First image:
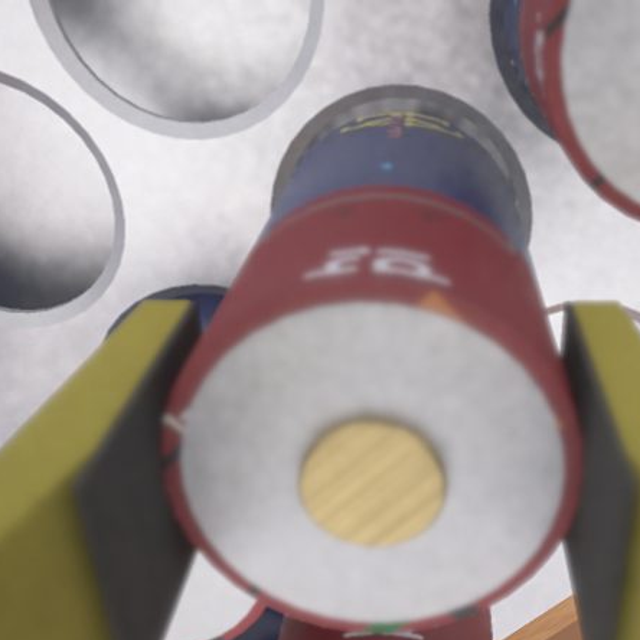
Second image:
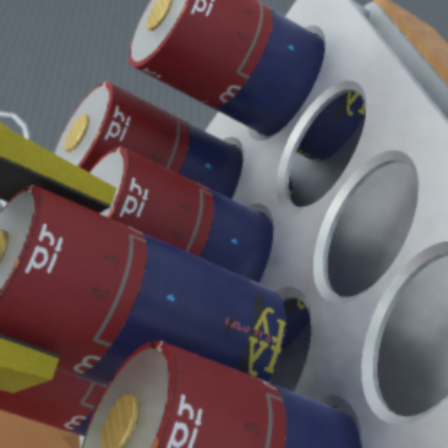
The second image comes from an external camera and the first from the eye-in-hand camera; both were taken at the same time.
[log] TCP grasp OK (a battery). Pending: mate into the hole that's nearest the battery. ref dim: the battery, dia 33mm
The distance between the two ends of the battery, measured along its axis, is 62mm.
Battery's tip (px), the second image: (243, 356)
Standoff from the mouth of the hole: 5.1 mm
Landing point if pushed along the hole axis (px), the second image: (262, 363)
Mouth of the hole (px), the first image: (401, 224)
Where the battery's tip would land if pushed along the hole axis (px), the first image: (401, 224)
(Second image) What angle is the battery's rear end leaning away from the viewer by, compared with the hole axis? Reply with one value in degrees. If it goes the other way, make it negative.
0.0
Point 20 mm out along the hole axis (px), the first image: (396, 272)
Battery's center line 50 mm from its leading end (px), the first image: (380, 411)
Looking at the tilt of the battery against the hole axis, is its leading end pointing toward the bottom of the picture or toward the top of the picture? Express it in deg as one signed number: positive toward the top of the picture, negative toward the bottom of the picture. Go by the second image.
0.0
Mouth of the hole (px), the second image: (262, 363)
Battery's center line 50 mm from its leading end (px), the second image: (44, 277)
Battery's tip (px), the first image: (400, 235)
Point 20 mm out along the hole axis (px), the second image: (189, 334)
